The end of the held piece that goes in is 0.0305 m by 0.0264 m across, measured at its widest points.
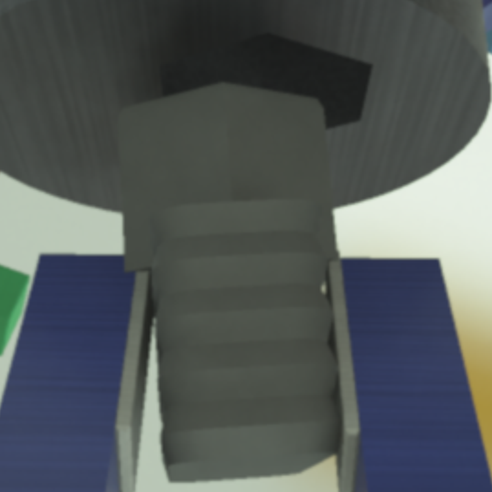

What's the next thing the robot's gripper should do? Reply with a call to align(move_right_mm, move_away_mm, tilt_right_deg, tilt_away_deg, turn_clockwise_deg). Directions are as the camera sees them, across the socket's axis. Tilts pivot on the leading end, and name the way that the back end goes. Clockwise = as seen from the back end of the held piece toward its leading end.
align(6.3, 0.2, -4, -7, -2)

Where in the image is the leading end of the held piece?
(218, 122)

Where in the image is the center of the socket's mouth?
(264, 94)

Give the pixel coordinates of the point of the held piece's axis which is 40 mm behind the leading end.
(239, 424)

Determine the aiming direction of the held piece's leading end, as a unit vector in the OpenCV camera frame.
[-0.07, -0.95, 0.30]

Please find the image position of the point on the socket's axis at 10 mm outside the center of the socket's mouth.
(265, 160)

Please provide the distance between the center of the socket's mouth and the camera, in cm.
16.0 cm

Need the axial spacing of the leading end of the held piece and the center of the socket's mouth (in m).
0.0043 m

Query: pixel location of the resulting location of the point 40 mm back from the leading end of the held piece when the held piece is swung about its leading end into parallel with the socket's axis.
(218, 418)

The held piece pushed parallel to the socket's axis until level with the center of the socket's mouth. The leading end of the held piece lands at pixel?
(218, 94)
